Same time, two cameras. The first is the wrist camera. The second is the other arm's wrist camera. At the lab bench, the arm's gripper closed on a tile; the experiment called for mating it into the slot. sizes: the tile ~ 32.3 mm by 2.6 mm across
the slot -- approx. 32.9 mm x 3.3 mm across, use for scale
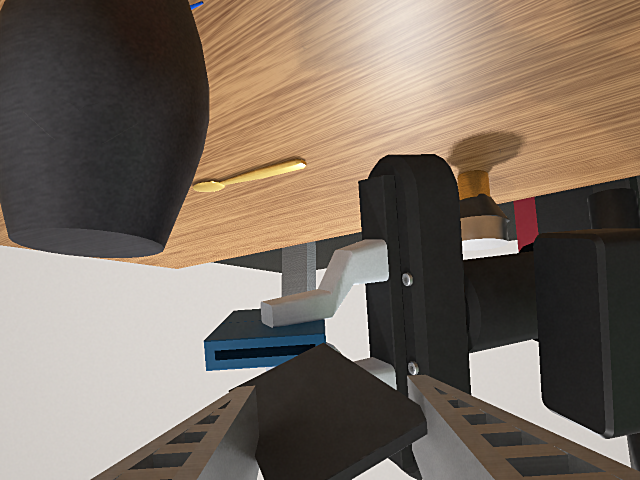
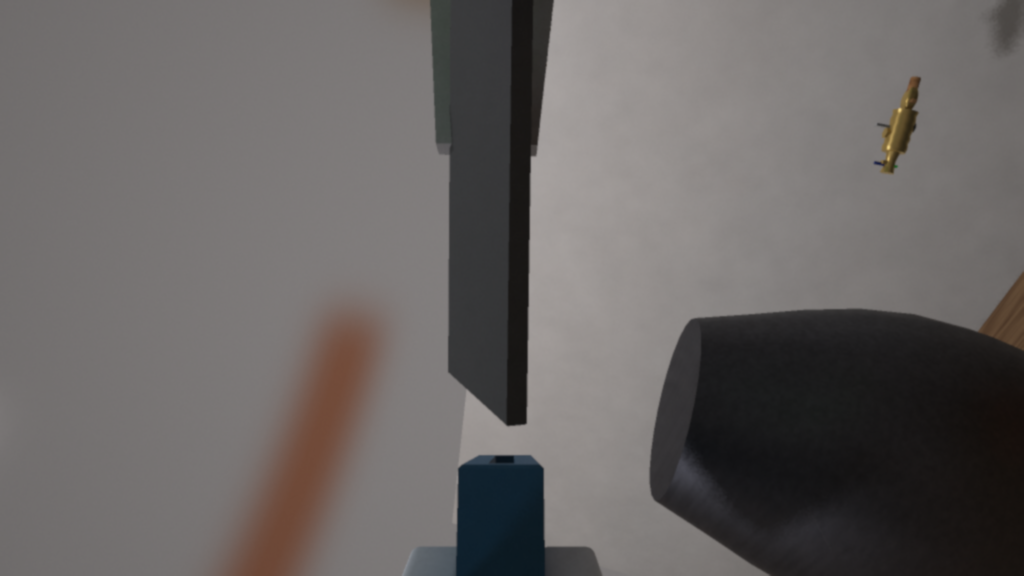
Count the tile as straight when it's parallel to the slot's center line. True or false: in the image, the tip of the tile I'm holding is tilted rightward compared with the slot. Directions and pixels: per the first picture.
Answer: False
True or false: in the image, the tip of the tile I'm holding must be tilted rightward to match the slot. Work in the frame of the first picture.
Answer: True
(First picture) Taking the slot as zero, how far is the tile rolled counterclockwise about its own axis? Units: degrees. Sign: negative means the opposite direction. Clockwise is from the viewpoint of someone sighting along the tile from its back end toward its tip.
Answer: 18.6
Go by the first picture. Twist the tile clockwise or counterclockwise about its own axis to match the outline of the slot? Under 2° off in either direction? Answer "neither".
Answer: clockwise
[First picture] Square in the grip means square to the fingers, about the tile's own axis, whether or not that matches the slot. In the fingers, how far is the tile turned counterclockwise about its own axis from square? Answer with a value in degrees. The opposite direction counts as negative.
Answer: 18.7
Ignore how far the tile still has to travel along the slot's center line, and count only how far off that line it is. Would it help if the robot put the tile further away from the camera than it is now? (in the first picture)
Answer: No
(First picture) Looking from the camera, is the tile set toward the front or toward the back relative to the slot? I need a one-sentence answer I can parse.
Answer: It is set toward the back.
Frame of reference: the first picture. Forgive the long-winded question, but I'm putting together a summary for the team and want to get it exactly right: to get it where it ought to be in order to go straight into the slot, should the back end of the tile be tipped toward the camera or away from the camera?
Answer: Away
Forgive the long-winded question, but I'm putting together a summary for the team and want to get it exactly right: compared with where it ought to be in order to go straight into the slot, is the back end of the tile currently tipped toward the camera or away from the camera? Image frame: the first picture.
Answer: Toward
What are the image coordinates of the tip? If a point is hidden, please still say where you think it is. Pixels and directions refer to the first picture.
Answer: [278, 369]
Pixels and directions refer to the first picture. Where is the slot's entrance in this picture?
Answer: [265, 352]
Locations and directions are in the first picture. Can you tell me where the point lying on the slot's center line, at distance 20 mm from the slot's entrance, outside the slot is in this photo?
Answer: [257, 370]
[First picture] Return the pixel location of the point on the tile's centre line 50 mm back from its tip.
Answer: [331, 430]
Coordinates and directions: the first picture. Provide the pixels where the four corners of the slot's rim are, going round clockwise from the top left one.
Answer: [214, 350], [315, 343], [316, 353], [215, 360]
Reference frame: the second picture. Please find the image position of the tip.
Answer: [480, 394]
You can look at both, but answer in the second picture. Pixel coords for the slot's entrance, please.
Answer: [503, 458]
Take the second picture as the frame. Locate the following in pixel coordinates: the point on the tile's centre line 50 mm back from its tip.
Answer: [484, 42]
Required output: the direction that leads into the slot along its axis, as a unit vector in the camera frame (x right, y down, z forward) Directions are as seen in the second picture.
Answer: [0.00, 0.97, -0.24]
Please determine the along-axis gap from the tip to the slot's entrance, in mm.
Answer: 9.1 mm
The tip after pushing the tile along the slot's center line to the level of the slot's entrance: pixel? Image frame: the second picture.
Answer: [479, 459]
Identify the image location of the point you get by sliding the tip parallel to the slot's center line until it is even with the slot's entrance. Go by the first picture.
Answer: [281, 361]
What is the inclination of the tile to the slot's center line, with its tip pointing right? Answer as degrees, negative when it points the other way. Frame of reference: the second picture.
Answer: -0.2
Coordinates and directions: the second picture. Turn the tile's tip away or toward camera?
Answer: toward
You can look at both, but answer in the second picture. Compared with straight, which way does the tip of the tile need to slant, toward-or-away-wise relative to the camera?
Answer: Toward the camera
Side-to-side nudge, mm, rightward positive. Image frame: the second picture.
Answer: 3.4 mm
